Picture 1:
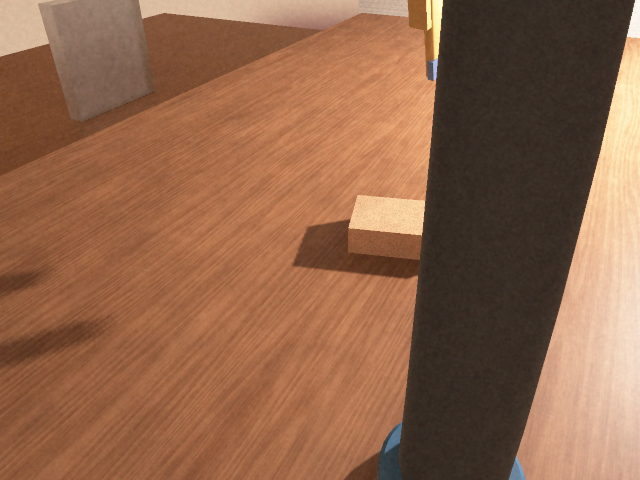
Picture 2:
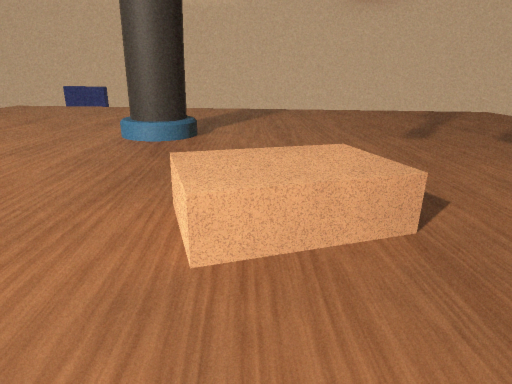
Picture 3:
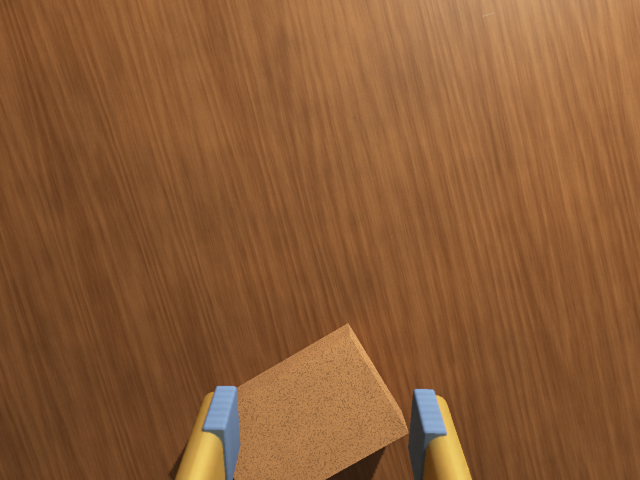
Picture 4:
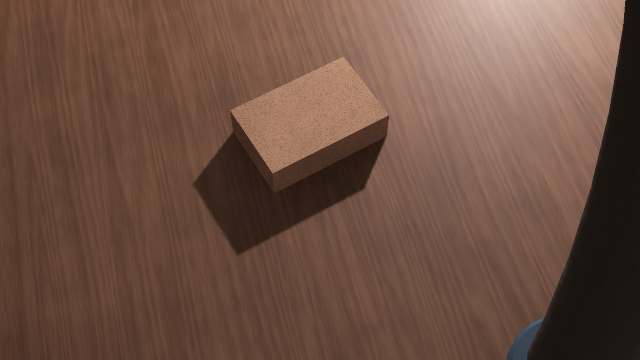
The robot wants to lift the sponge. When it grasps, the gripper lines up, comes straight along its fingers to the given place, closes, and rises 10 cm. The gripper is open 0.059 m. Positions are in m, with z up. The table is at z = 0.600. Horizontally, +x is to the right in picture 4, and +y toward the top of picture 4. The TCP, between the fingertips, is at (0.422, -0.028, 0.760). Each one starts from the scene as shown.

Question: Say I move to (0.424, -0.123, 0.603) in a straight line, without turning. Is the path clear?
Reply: No.

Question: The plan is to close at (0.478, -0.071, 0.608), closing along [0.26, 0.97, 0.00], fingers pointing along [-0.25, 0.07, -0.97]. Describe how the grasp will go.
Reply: A finger hits the sponge on the way in.

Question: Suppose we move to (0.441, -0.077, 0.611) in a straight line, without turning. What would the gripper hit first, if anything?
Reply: The sponge

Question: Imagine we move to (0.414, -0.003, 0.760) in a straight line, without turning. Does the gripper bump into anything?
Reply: No

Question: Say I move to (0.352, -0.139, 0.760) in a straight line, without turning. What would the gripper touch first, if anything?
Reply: Nothing

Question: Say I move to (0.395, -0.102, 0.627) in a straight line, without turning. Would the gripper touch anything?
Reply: Yes
